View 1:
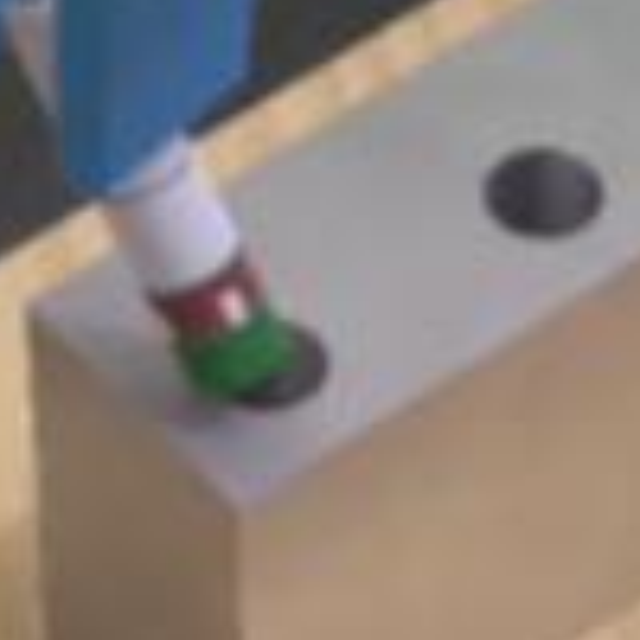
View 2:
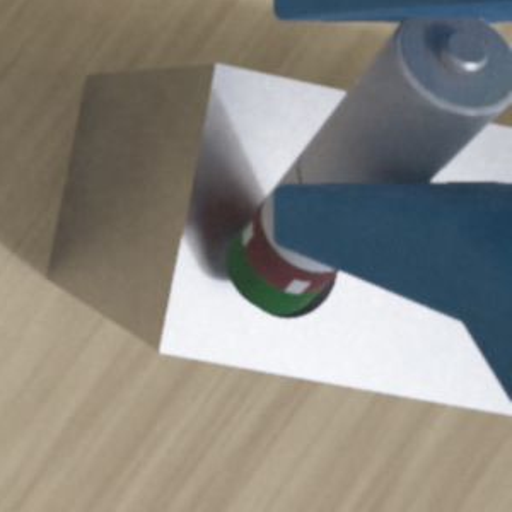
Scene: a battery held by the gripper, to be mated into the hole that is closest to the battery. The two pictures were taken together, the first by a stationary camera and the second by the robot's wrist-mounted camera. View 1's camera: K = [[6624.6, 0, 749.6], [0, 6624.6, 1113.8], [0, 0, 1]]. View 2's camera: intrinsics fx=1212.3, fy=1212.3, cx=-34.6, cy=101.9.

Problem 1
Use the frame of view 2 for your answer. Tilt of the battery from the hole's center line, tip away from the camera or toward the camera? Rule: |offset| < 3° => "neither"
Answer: away

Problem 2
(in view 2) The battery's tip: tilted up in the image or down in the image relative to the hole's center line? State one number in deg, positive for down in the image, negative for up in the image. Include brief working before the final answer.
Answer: Tip at [270, 270]
30 mm back along its center line: [385, 140]
If it were straight, that would be at [411, 317]
The difference has a component of 162.8 px up in the image
At about 11.31 px/mm, that's 162.8 / 11.31 = 14.4 mm
Its tail end leans asin(14.4 / 30) = 29° that way, so its tip points down in the image
So: 29

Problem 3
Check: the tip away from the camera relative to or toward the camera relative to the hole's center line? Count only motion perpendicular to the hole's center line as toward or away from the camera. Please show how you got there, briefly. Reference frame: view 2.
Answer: View 2: tip at [270, 270], hole at [289, 266]
View 1: tip at [239, 362], hole at [266, 364]
Let g be the gap along the axis, d the offset away from view 2's camera, and s the offset downward in view 2
s ≈ 1.1 mm
In view 2 it looks -1.8 mm out along the axis: 0.43 g + 0.9 d - 0.01 s = -1.8
In view 1 it looks 0.2 mm out along the axis: 0.65 g + 0.4 d - 0.65 s = 0.2
Solving: g = 3.7 mm, d = -3.8 mm
So: toward
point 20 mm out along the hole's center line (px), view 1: [264, 226]
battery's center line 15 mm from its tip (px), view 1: [174, 235]
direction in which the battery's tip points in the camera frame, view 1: [0.37, 0.74, 0.56]
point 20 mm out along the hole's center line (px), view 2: [375, 293]
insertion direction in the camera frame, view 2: [-0.16, 0.00, 0.99]
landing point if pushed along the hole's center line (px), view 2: [257, 266]
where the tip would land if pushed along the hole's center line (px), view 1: [240, 387]

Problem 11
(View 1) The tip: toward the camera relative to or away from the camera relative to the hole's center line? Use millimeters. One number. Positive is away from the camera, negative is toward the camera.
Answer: -2.9
